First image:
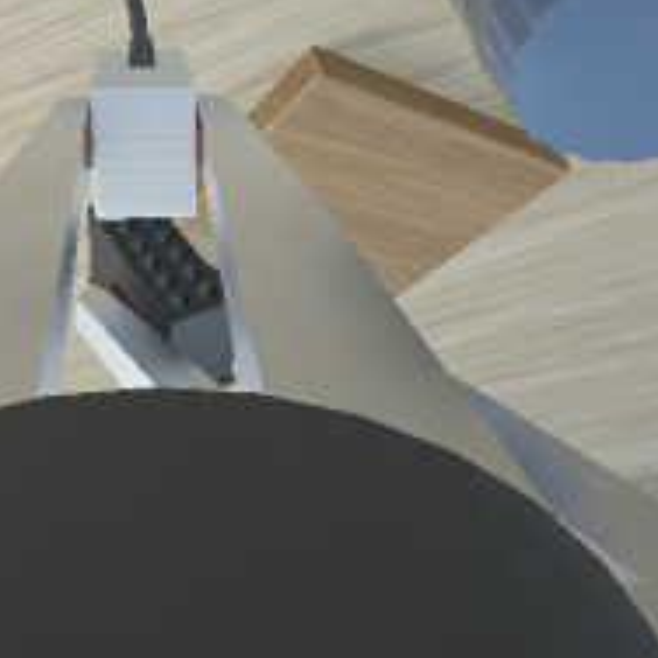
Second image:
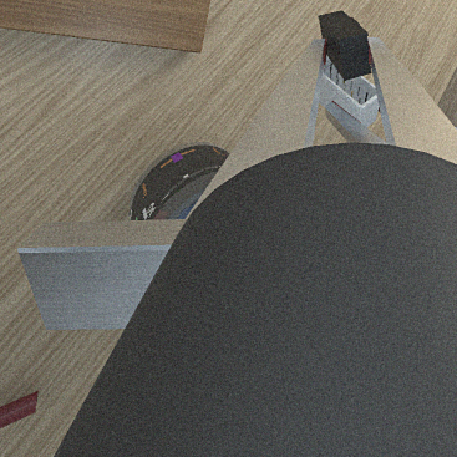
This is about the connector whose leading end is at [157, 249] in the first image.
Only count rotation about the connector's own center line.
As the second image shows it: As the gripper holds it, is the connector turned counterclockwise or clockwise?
counterclockwise

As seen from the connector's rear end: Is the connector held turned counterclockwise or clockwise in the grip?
counterclockwise

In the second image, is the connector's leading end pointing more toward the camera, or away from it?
away
